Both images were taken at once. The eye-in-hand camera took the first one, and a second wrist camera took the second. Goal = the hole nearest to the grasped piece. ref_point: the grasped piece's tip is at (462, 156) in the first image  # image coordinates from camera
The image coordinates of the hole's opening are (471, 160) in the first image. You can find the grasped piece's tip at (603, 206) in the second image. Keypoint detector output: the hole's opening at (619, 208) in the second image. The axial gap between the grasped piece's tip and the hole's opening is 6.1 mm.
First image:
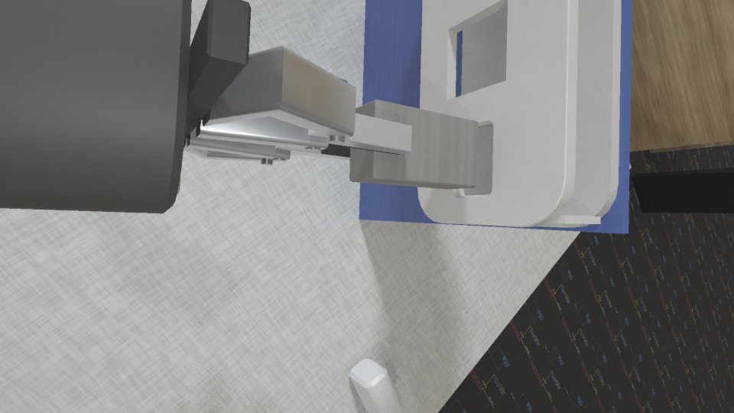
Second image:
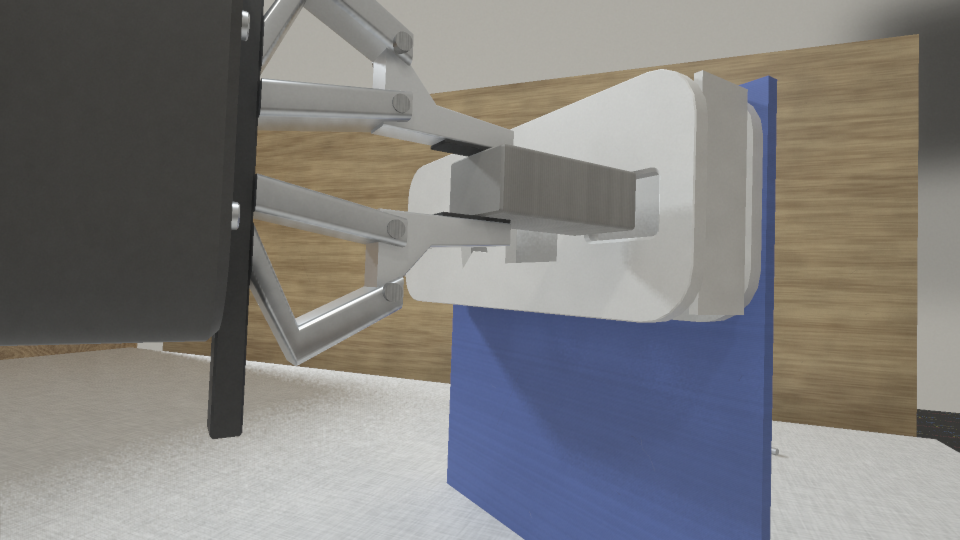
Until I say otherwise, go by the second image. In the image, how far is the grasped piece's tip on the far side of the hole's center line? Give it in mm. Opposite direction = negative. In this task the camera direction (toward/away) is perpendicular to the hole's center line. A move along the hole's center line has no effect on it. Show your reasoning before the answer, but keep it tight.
The second image: tip at (603, 206), hole at (619, 208)
The first image: tip at (462, 156), hole at (471, 160)
Let g be the gap along the axis, d the offset away from the second image's camera, and s the offset downward in the second image
s ≈ 0.2 mm
In the second image it looks 5.0 mm out along the axis: 0.68 g + 0.73 d = 5.0
In the first image it looks -1.2 mm across the axis (down is positive): -1.0 d - 0.03 s = -1.2
Solving: g = 6.1 mm, d = 1.2 mm
Answer: 1.2

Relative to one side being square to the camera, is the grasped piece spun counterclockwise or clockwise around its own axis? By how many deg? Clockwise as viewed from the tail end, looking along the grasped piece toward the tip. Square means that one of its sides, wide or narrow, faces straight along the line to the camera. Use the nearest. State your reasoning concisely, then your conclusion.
Across its tip, its midline runs from (602, 231) to (604, 181)
Square to the camera, that would run from (598, 231) to (608, 181)
So it's rolled about 13° counterclockwise
Answer: Counterclockwise, 13 deg

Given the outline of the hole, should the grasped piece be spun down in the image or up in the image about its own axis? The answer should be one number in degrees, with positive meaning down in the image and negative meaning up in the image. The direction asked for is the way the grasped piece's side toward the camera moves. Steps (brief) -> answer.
Across its tip, its midline runs from (602, 231) to (604, 181)
Matched to the hole, that would run from (602, 231) to (604, 181)
So it's rolled about 0°
Answer: 0

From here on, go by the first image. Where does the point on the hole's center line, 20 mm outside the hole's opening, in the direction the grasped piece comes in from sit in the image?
(437, 156)

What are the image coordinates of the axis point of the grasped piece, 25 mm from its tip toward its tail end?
(416, 150)

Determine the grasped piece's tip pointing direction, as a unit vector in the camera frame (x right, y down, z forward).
[0.85, 0.03, 0.52]

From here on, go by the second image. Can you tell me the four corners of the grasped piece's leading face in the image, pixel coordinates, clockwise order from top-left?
(576, 187), (635, 174), (634, 228), (574, 234)

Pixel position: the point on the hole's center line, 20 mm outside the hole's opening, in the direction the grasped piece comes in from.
(574, 200)

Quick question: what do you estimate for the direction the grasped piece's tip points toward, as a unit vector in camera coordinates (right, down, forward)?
[0.84, 0.05, 0.54]

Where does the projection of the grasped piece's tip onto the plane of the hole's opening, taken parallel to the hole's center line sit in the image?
(616, 208)

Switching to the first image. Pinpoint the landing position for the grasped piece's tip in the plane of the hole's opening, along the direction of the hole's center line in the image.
(472, 158)
